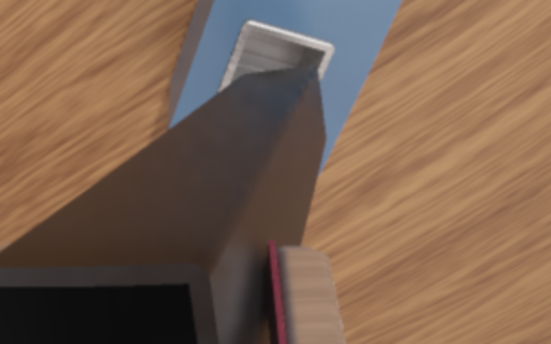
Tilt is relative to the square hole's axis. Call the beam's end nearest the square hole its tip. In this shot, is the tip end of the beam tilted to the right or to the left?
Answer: It's tilted to the right.

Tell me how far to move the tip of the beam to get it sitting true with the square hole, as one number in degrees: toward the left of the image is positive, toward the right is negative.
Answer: 7°

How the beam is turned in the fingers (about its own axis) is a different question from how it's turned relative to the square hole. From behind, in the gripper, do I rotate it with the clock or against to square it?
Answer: with

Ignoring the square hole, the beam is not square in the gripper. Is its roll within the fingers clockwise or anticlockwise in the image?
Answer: Anticlockwise

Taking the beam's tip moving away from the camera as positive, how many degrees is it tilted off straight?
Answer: 25°

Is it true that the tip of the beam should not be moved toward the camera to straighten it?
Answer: No

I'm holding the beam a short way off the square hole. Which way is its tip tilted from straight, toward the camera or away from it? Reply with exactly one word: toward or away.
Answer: away

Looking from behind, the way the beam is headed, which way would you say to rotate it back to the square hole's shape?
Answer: Clockwise.

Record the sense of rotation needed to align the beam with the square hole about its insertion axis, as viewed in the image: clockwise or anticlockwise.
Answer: clockwise

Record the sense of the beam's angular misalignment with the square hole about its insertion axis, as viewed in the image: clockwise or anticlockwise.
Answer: anticlockwise
